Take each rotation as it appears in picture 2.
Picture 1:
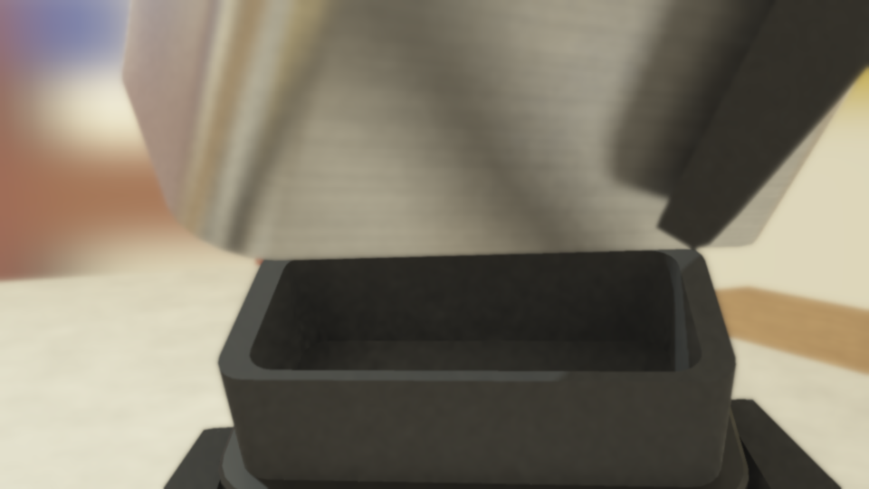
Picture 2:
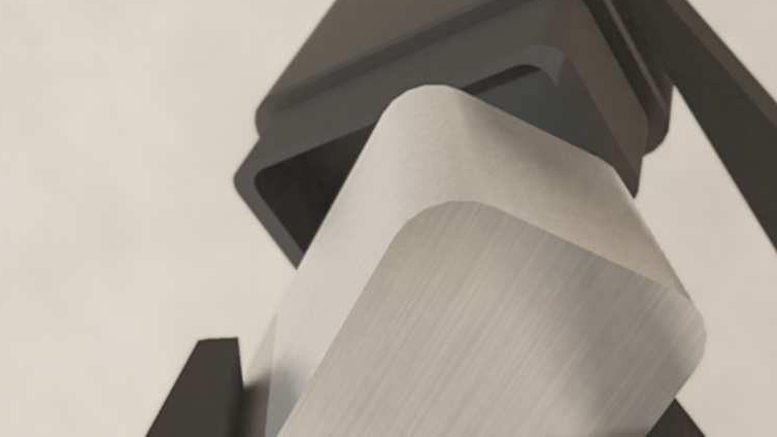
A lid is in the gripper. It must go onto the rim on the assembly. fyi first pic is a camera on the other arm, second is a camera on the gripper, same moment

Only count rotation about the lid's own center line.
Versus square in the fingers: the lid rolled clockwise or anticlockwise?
clockwise
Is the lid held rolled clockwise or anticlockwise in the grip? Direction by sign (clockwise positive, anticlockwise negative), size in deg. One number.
+29
